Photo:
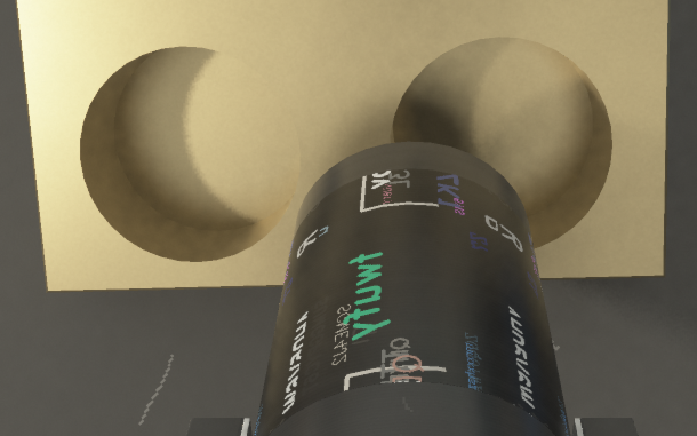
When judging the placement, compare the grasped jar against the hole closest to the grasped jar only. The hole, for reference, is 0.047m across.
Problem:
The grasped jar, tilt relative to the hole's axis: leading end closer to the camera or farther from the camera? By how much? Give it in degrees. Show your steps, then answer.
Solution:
If it were straight, the grasped jar would be seen about 19° from end-on
It's seen about 37° from end-on
Its rear end leans 37 - 19 = 18° farther from the camera, so its leading end points closer to the camera
Answer: 18° closer
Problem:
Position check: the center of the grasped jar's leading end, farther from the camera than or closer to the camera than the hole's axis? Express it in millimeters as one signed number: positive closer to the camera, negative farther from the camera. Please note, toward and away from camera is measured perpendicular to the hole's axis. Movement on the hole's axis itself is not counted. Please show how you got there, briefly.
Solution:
Leading end at [412, 236], hole at [500, 147]
Gap along the axis ≈ 17.2 mm
Pushed straight in, it lands at [413, 209]
Its miss has a component of 48.9 px farther from the camera
Scale that way ≈ 4.57 px/mm
Offset = 48.9 / 4.57 = 10.7 mm
Answer: -10.7
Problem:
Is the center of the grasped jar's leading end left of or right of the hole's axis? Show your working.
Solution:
Leading end at [412, 236], hole at [500, 147]
Gap along the axis ≈ 17.2 mm
Pushed straight in, it lands at [413, 209]
Its miss has a component of 95.7 px left
Scale that way ≈ 4.71 px/mm
Offset = 95.7 / 4.71 = 20.3 mm
Answer: left
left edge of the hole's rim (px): [391, 163]
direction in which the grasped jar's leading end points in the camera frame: [0.00, -0.47, 0.88]
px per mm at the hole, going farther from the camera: 4.6
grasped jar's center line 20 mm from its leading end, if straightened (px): [410, 274]
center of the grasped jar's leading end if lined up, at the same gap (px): [508, 168]
